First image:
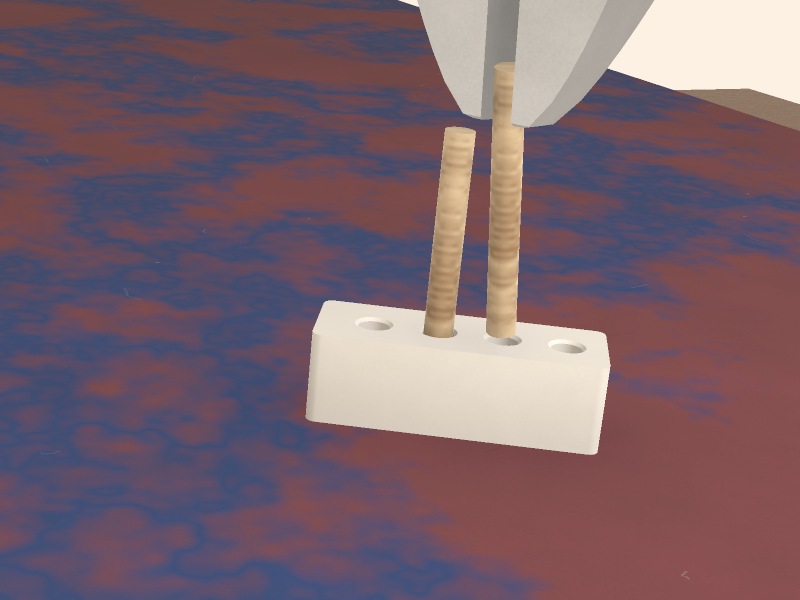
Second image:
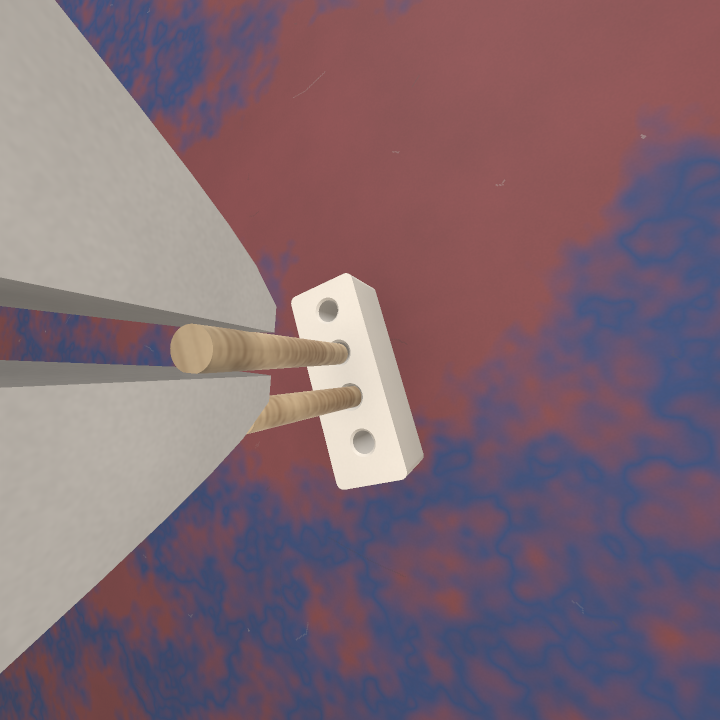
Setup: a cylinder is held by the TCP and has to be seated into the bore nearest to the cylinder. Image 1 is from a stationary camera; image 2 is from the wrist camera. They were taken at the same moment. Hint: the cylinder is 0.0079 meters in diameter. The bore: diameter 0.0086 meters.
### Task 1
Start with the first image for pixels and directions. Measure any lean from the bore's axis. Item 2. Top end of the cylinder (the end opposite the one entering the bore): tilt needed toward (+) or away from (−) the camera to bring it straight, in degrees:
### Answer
-9°
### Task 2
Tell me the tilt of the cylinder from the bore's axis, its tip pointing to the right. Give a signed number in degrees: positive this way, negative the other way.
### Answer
4
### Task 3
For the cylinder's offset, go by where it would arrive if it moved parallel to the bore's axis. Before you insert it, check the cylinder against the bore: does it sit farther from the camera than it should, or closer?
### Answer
Closer
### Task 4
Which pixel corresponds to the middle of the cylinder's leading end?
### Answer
(500, 331)
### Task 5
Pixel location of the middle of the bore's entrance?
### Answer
(502, 338)
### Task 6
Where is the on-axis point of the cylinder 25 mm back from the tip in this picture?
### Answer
(503, 245)
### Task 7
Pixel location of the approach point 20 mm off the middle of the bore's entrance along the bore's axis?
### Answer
(511, 267)
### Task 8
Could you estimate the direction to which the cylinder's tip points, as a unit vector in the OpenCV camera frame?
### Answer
[0.00, 0.89, 0.46]
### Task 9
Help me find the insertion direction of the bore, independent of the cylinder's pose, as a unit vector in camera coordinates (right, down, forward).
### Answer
[-0.09, 0.94, 0.32]
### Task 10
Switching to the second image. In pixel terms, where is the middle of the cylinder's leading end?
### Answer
(337, 354)
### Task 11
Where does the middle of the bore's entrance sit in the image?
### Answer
(338, 353)
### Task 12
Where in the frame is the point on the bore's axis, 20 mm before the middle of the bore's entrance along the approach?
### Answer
(309, 350)
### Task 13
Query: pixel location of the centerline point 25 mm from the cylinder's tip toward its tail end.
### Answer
(311, 353)
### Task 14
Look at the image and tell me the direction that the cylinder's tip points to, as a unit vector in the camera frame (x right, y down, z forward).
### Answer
[0.25, -0.01, 0.97]
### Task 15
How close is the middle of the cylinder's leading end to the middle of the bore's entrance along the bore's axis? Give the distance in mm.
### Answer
2 mm
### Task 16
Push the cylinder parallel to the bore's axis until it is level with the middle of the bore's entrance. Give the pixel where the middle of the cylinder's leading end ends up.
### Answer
(340, 354)
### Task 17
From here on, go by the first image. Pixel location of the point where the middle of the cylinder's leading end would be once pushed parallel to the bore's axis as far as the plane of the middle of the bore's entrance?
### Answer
(499, 339)
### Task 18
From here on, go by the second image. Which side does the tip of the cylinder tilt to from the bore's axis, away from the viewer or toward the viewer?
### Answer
away
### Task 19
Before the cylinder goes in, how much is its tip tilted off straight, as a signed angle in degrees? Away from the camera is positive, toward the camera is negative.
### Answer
+10°
